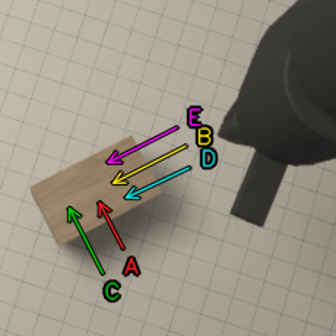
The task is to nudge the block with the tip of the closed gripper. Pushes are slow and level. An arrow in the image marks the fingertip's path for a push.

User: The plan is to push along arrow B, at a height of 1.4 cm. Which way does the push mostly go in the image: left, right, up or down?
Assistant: left

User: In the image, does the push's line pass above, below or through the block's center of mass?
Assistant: Through it

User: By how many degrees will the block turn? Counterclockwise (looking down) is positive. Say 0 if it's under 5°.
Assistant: 0
